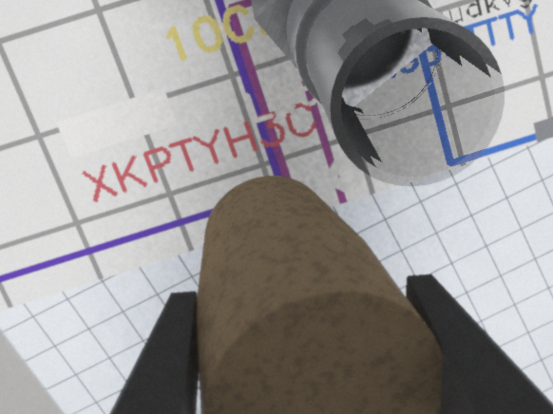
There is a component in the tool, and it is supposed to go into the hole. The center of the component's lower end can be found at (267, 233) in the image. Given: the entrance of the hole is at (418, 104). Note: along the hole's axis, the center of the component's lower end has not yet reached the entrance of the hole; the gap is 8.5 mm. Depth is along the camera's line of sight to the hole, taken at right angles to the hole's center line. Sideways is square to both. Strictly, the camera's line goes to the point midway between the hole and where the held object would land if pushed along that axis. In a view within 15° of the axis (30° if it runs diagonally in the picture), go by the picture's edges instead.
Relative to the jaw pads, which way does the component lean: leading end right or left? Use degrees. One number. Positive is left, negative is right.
7
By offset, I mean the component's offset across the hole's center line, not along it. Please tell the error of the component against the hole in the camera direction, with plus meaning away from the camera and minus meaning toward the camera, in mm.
+9.6 mm
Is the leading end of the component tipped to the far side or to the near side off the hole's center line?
Near side
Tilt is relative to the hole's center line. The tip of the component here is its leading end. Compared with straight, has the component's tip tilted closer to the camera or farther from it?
Closer to the camera.
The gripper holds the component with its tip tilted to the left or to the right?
The tip is tilted to the left.
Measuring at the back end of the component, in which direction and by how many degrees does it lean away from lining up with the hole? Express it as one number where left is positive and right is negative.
-6°
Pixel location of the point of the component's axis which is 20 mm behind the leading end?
(288, 293)
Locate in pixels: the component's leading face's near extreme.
(244, 181)
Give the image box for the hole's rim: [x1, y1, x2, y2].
[341, 28, 493, 176]
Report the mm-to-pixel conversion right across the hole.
5.1
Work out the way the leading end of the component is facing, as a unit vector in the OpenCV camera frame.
[-0.20, -0.26, 0.94]
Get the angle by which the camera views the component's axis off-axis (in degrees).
30
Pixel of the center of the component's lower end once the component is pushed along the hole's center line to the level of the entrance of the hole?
(265, 213)
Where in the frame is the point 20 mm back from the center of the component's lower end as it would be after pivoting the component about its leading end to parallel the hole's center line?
(273, 293)
